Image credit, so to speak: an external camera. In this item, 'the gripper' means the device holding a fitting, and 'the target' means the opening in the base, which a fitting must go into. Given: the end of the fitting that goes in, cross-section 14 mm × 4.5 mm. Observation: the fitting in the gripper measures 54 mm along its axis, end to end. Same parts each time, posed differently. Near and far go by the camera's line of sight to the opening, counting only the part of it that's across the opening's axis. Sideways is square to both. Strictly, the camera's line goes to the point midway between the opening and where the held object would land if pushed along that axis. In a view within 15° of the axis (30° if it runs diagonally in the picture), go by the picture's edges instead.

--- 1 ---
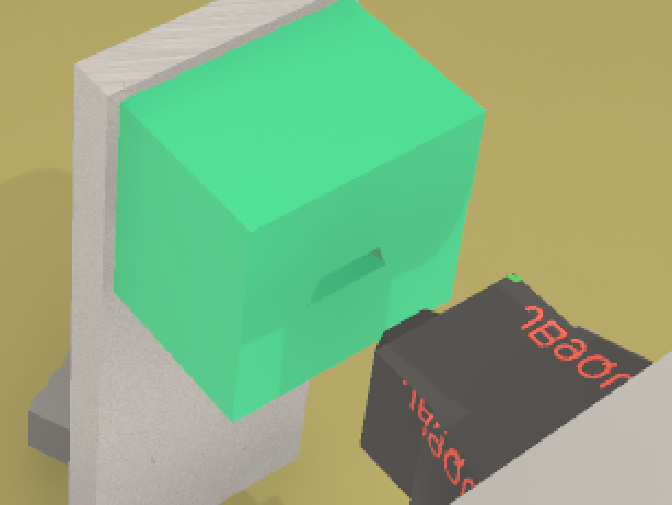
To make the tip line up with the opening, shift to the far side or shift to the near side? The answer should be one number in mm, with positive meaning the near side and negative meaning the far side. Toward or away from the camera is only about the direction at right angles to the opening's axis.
0
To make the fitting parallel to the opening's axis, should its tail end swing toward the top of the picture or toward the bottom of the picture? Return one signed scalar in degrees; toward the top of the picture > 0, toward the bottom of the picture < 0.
0
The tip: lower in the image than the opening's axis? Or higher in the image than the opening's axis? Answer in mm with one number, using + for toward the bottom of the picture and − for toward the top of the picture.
0
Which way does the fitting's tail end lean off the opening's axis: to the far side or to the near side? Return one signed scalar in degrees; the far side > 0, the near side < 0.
0
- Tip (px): (403, 327)
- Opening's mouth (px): (348, 274)
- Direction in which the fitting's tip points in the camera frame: [-0.56, -0.53, 0.63]
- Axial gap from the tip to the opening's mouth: 12 mm

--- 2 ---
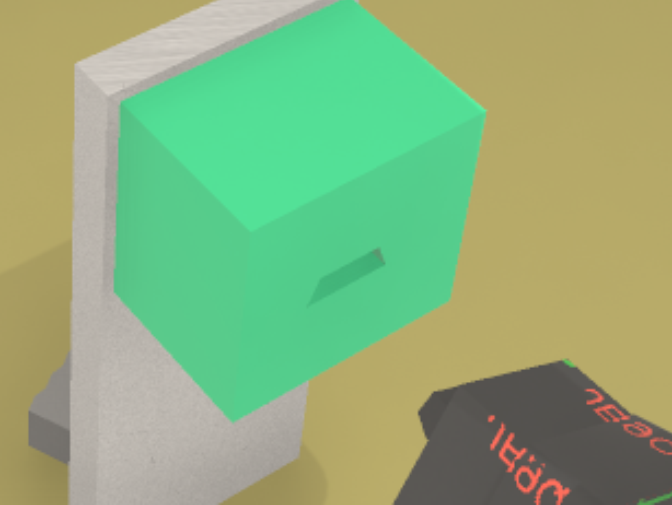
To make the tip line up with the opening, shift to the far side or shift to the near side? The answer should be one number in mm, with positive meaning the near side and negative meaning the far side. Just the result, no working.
-2
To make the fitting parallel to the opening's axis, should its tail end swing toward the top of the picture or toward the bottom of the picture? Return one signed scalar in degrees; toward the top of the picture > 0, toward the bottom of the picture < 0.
-2
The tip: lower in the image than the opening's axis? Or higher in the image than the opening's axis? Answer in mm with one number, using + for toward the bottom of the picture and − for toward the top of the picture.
+3
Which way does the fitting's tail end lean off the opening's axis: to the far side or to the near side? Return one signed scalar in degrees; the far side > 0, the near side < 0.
+1
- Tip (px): (444, 397)
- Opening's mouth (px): (348, 274)
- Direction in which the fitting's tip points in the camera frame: [-0.60, -0.52, 0.61]
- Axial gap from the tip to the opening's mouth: 24 mm

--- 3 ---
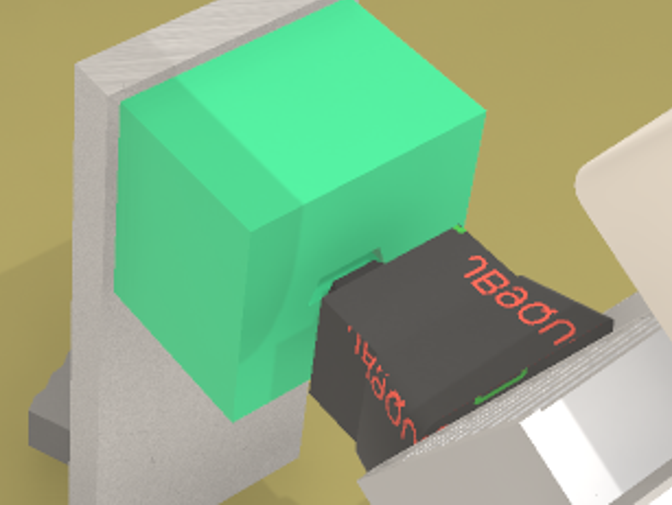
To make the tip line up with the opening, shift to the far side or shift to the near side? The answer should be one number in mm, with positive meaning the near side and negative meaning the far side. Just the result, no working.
0
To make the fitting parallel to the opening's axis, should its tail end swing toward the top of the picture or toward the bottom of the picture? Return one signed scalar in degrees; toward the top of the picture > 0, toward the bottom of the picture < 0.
0
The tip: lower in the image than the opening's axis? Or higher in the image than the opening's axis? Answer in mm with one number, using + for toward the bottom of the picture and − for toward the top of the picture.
0
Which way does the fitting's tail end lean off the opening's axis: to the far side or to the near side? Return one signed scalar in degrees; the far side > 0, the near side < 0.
0
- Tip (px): (352, 278)
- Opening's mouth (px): (348, 274)
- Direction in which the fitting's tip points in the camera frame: [-0.56, -0.54, 0.63]
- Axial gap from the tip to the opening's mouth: 1 mm

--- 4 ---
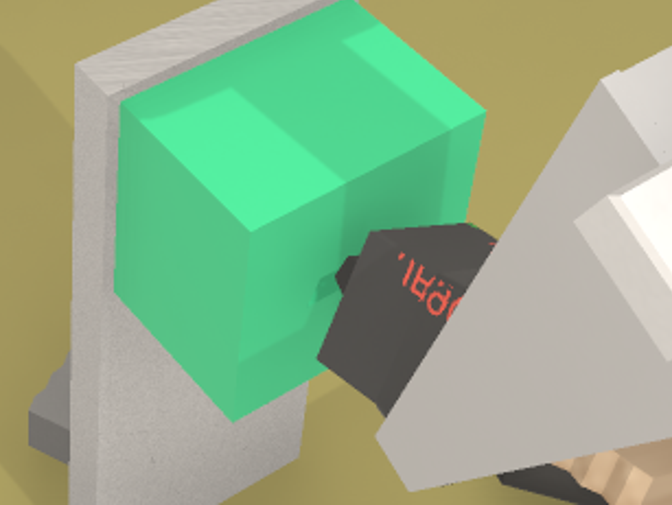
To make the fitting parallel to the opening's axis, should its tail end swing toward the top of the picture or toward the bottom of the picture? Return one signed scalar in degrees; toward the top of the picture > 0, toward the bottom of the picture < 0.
-8
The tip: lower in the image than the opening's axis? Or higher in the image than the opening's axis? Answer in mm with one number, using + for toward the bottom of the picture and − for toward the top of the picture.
-2
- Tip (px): (359, 264)
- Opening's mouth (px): (348, 274)
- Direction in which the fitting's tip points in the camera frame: [-0.65, -0.42, 0.63]
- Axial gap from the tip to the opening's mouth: 1 mm

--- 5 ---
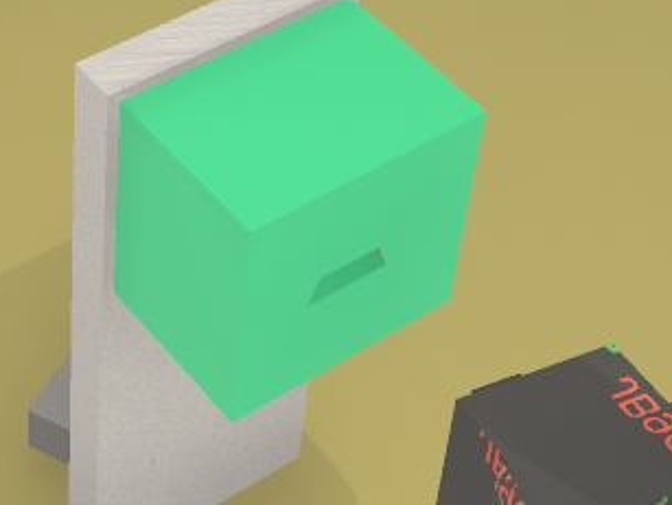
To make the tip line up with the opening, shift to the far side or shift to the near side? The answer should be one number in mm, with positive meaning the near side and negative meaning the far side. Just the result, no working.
+2
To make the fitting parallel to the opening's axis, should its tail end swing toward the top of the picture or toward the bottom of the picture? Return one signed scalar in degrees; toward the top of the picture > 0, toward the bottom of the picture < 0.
+5
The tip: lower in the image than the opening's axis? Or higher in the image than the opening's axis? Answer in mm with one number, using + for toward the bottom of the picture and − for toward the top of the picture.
-2
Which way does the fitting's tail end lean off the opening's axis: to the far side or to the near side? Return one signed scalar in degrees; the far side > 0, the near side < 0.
-8
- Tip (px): (494, 389)
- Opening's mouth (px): (348, 274)
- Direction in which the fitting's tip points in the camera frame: [-0.43, -0.53, 0.73]
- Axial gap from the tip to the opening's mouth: 26 mm

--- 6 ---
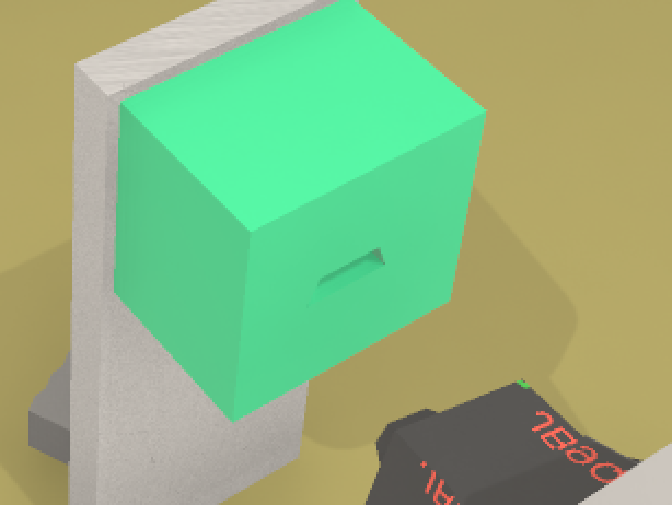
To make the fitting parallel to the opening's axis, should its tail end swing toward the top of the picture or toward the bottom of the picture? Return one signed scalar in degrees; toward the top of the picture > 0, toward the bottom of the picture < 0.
0
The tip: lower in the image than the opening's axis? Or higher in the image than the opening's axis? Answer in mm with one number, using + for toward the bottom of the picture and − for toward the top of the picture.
+9
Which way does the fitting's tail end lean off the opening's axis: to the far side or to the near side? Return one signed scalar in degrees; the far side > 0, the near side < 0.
0
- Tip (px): (404, 423)
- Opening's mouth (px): (348, 274)
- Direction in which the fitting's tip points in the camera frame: [-0.56, -0.53, 0.63]
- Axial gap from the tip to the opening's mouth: 19 mm

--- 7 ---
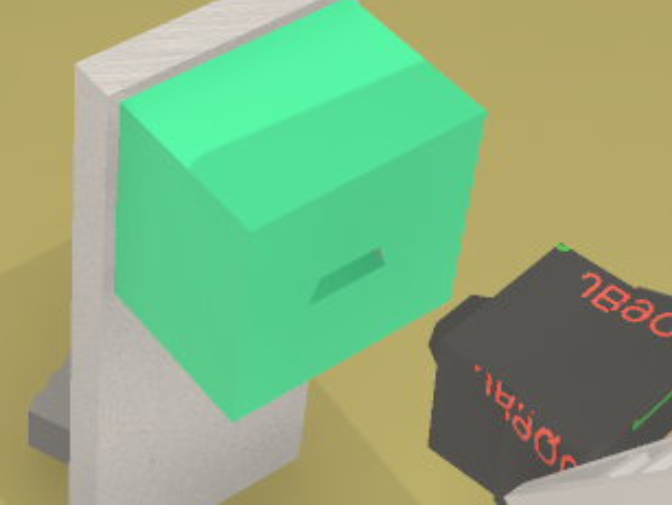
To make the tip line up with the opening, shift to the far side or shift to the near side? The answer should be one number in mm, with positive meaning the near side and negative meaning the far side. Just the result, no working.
-9
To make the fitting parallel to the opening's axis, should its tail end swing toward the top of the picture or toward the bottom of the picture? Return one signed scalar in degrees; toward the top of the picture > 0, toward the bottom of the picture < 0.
-9
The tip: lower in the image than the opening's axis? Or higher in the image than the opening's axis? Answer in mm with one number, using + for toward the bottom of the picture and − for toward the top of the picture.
-6
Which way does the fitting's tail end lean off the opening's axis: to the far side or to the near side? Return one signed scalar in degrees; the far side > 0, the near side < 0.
+2
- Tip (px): (452, 317)
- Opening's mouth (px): (348, 274)
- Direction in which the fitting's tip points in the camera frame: [-0.68, -0.43, 0.60]
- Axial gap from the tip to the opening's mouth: 20 mm

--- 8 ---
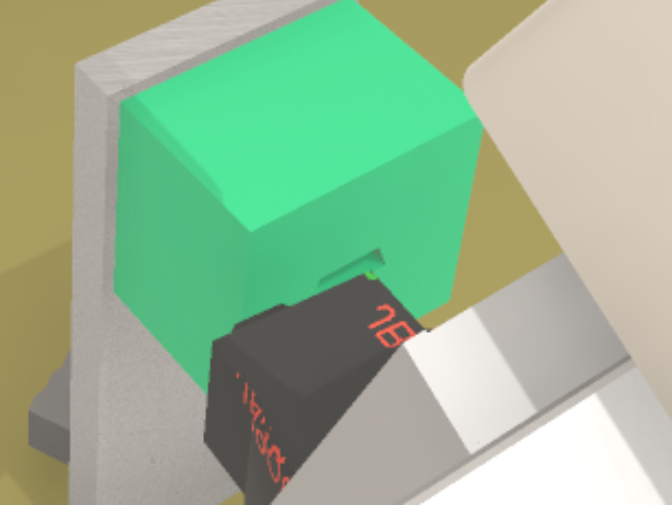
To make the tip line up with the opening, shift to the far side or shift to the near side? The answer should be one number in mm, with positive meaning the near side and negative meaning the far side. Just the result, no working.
-18
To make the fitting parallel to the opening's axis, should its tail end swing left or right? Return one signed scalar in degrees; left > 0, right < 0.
-3
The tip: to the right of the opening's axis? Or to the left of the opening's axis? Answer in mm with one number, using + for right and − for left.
-13
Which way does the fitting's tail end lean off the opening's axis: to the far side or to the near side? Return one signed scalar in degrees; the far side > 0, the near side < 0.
-2
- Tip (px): (257, 321)
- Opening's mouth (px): (348, 274)
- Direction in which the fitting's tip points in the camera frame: [-0.50, -0.56, 0.66]
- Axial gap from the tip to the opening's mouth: 5 mm
